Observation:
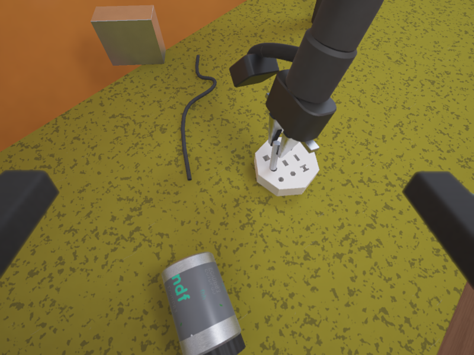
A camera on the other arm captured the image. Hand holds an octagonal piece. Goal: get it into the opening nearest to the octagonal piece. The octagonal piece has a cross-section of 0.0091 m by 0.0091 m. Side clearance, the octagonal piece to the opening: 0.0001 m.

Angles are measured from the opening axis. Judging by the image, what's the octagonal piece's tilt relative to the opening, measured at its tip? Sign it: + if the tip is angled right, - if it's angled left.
3.6°
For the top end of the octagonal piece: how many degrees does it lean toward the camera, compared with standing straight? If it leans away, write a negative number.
-15.6°
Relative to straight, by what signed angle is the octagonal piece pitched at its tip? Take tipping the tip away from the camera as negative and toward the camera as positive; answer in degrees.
+15.6°
